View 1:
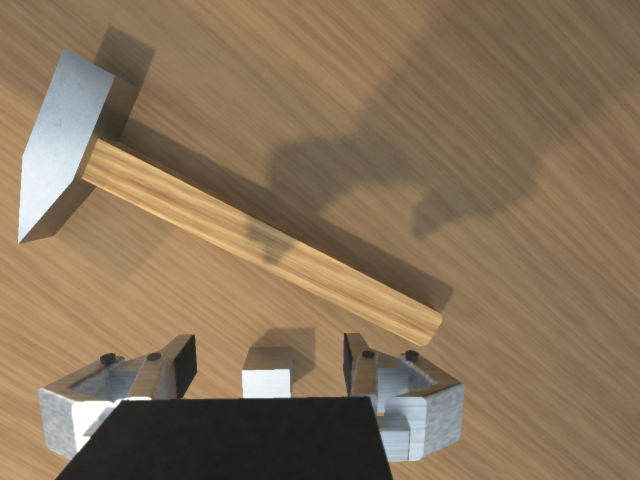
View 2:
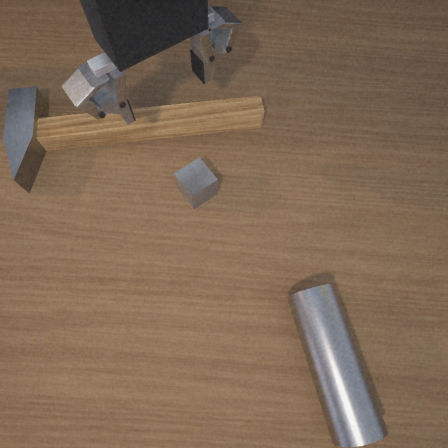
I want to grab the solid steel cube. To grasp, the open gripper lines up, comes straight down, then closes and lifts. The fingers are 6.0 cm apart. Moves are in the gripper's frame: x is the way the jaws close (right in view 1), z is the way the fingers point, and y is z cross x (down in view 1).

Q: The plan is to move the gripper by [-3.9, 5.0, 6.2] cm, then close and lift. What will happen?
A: A finger hits the solid steel cube on the way in.
